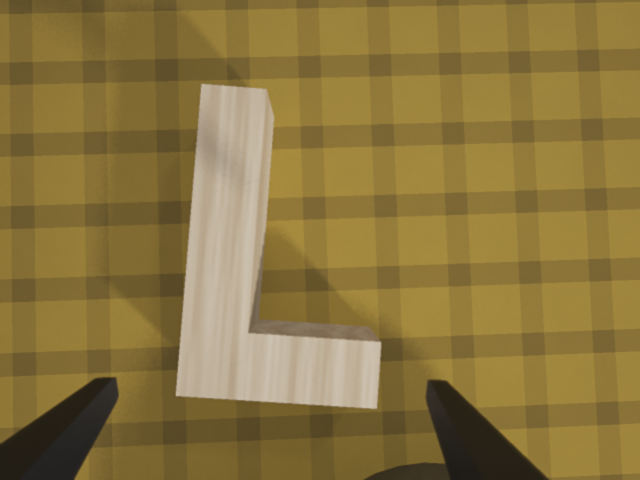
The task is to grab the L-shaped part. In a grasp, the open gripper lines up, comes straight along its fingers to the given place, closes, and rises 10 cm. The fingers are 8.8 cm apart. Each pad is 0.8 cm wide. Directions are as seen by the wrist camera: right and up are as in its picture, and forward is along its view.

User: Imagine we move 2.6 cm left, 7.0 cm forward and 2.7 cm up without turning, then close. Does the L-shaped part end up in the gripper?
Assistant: Yes.

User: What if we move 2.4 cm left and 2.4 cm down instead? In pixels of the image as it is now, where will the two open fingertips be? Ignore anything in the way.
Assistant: [30, 470] and [341, 471]

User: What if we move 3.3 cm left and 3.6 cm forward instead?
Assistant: [78, 351] and [315, 353]
